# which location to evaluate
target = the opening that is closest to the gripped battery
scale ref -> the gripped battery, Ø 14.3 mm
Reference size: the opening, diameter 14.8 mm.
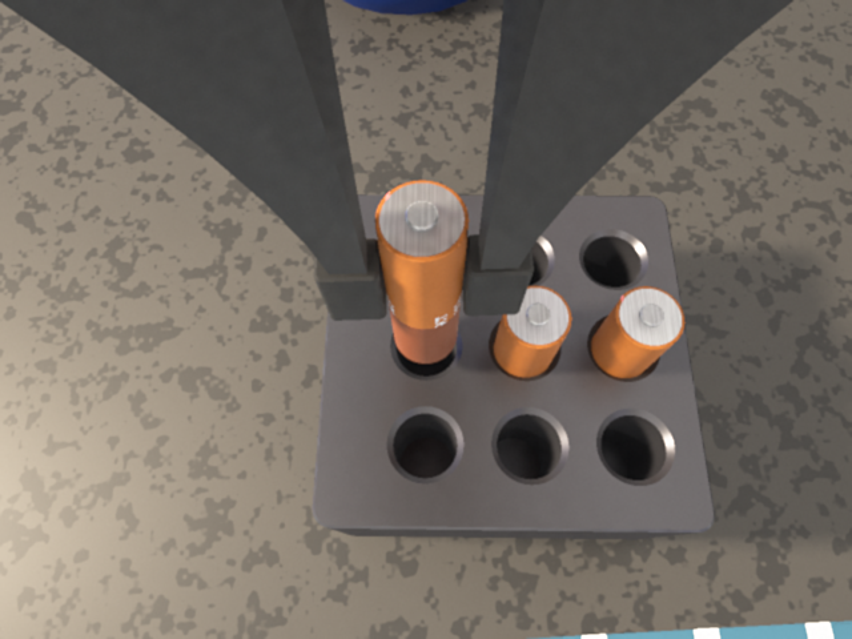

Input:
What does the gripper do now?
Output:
It's lined up and straight, so push it straight in.
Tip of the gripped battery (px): (425, 334)
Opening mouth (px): (426, 345)
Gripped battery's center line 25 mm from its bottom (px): (424, 288)
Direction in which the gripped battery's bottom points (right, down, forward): [0.01, 0.37, 0.93]
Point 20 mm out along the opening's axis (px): (425, 313)
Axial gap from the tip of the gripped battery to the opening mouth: 7.9 mm
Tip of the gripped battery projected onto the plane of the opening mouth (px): (426, 345)
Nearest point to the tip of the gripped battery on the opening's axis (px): (426, 333)
